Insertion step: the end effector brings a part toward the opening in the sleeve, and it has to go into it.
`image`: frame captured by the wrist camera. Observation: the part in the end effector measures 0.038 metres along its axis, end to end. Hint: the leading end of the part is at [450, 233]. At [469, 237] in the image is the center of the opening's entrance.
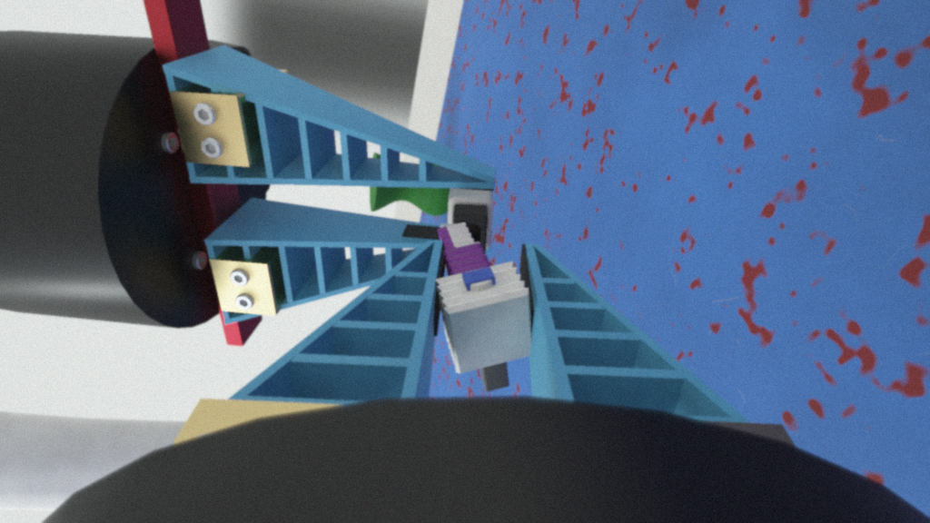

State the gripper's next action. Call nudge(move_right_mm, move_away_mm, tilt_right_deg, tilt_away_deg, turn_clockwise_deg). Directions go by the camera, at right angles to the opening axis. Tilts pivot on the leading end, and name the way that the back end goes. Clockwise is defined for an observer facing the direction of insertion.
nudge(4.6, 4.1, -14, 0, 10)

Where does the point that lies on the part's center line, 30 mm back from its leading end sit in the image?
[481, 308]

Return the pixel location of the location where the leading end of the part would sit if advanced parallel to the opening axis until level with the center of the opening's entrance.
[451, 220]

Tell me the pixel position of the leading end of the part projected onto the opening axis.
[468, 250]
